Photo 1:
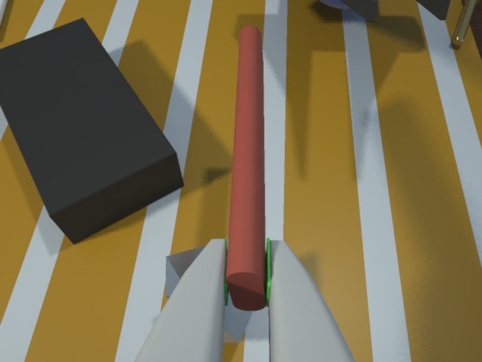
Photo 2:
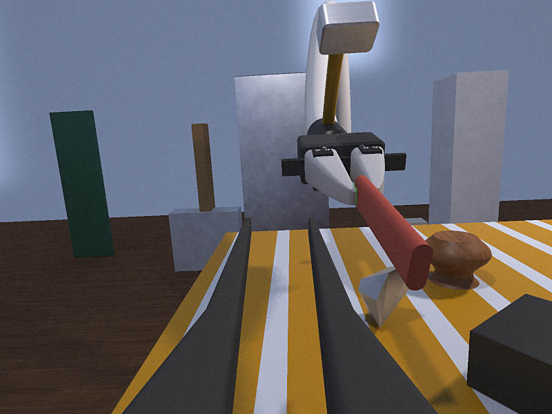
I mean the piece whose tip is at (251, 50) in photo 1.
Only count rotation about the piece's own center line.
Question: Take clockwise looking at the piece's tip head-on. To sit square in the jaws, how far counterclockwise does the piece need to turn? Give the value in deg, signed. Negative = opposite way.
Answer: +6
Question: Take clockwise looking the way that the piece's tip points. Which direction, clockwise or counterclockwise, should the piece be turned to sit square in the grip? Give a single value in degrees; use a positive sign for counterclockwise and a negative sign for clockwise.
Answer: -6
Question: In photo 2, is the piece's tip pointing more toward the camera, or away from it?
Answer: Toward
